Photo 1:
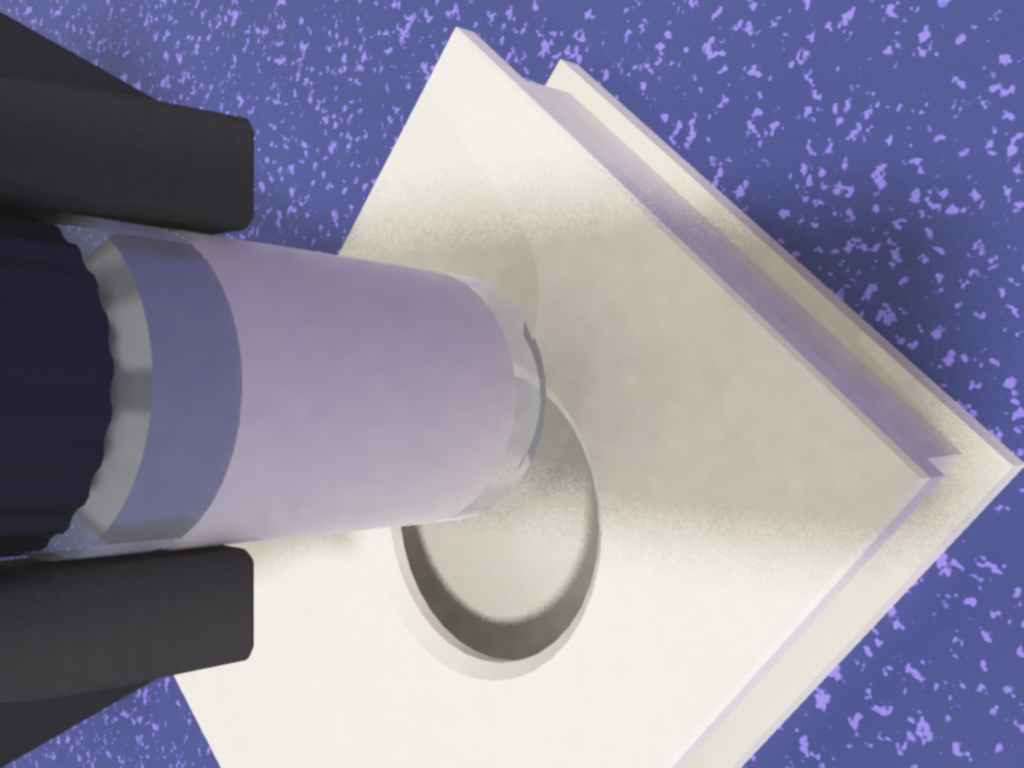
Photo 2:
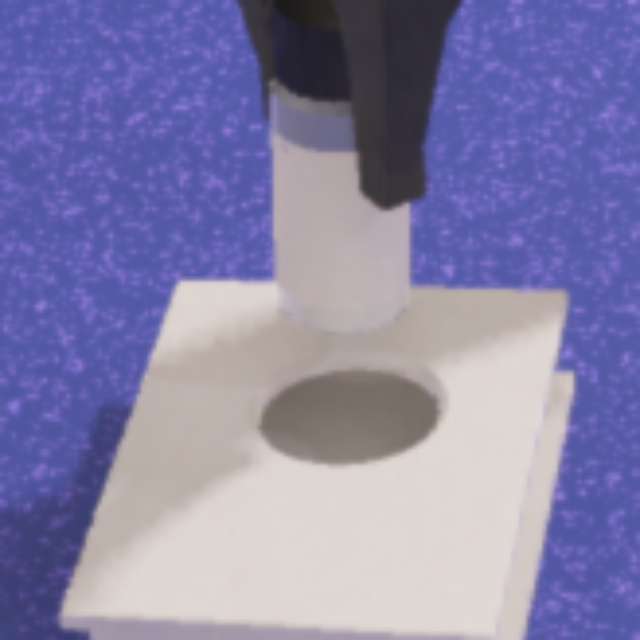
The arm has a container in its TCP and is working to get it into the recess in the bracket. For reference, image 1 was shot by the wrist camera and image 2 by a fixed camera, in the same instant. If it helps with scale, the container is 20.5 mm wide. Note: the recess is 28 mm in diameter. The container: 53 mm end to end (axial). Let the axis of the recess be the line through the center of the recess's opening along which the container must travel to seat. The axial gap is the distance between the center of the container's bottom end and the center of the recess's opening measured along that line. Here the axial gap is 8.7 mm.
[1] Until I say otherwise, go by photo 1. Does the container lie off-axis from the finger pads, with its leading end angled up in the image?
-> No
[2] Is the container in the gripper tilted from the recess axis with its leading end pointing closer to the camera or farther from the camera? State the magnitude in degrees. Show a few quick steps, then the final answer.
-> If it were straight, the container would be seen about 45° from end-on
It's seen about 39° from end-on
Its rear end leans 45 - 39 = 6° closer to the camera, so its leading end points farther from the camera
=> 6° farther
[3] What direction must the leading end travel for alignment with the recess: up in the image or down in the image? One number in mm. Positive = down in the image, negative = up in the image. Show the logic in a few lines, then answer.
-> Leading end at x=461, y=397, recess at x=474, y=516
Gap along the axis ≈ 8.7 mm
Pushed straight in, it lands at x=529, y=397
Its miss has a component of 115.5 px up in the image
Scale that way ≈ 10.78 px/mm
Offset = 115.5 / 10.78 = 10.7 mm
=> 10.7
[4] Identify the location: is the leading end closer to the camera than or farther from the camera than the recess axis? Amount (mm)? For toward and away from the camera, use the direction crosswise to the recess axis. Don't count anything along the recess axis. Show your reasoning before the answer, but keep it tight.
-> Photo 1: leading end at x=461, y=397, recess at x=474, y=516
Photo 2: leading end at x=342, y=310, recess at x=347, y=406
Let g be the gap along the axis, d the offset away from photo 1's camera, and s the offset downward in photo 1
s ≈ -10.7 mm
In photo 1 it looks 0.0 mm out along the axis: 0.71 g + 0.7 d + 0.05 s = 0.0
In photo 2 it looks 14.8 mm out along the axis: 0.82 g - 0.32 d - 0.47 s = 14.8
Solving: g = 8.8 mm, d = -8.1 mm
=> 8.1 mm closer
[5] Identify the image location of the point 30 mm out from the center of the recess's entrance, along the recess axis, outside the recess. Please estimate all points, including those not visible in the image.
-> x=197, y=549
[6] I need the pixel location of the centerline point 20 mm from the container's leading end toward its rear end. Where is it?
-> x=284, y=392
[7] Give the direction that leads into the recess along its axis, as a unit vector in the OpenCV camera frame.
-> [0.68, 0.00, 0.73]
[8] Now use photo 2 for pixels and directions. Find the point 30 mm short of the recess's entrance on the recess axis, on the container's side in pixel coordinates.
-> x=330, y=241
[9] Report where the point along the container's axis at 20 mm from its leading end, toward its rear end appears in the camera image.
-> x=341, y=195
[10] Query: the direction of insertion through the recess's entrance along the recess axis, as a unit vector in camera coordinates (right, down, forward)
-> [0.15, 0.88, 0.45]
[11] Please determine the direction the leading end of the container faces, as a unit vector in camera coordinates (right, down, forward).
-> [0.06, 0.92, 0.39]
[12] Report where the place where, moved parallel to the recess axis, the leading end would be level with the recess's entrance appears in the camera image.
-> x=347, y=356
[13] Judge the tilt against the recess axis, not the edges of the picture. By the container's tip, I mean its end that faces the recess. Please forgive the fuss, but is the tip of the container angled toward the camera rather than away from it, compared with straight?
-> Yes
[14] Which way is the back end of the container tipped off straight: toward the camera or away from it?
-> The back end is tipped away from the camera.
